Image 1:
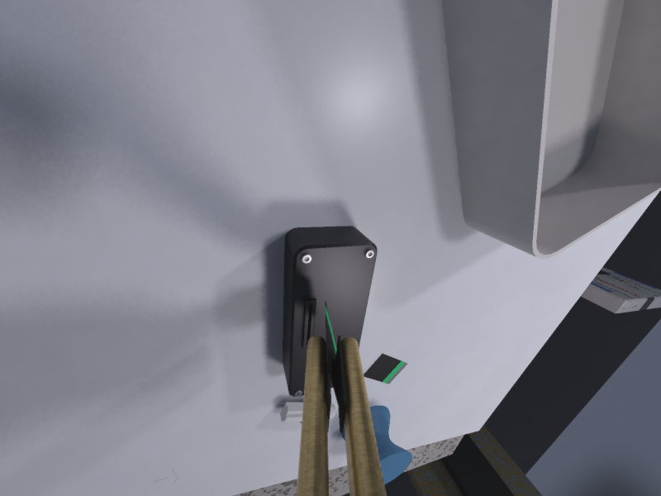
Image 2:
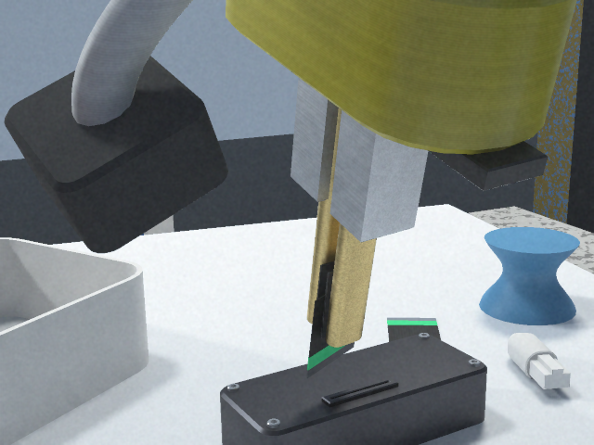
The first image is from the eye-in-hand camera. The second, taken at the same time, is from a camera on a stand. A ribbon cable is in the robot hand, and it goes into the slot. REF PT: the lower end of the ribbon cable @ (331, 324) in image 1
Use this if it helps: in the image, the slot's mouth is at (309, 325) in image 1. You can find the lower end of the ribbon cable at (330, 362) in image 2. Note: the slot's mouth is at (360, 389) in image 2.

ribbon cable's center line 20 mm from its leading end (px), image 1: (332, 356)
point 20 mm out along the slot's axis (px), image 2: (361, 339)
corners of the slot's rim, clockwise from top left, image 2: (330, 397), (388, 380), (389, 381), (332, 398)
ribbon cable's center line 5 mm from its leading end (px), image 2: (331, 352)
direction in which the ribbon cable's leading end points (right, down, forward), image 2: [-0.07, 0.83, 0.55]
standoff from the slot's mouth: 10.1 mm
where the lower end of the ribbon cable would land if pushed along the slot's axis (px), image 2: (330, 387)
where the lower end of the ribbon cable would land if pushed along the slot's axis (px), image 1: (324, 310)
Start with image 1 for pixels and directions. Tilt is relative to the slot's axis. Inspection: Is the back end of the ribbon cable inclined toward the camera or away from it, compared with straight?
The back end is inclined 11° toward the camera.
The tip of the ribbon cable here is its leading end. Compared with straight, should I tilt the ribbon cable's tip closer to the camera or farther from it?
Closer to the camera.
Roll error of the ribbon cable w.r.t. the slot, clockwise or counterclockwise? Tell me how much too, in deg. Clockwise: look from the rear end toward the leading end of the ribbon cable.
16 deg counterclockwise
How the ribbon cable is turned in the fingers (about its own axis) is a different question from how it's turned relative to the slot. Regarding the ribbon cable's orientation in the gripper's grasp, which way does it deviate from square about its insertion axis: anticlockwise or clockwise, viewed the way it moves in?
Anticlockwise
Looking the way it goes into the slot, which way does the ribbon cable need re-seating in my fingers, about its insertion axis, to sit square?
Clockwise
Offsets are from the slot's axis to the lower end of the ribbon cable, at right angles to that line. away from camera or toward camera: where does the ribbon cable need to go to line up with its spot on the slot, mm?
away from camera, 5.1 mm
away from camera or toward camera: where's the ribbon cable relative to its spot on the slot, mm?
toward camera, 5.1 mm
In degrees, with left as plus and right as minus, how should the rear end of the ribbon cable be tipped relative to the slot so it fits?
-15°
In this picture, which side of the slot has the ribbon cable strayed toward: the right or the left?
It has strayed toward the right.
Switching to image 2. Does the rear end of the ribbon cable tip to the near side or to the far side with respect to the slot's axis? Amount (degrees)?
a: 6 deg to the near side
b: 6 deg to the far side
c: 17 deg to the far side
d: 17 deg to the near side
d
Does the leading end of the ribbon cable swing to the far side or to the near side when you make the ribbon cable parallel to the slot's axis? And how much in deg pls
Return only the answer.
17 deg to the near side
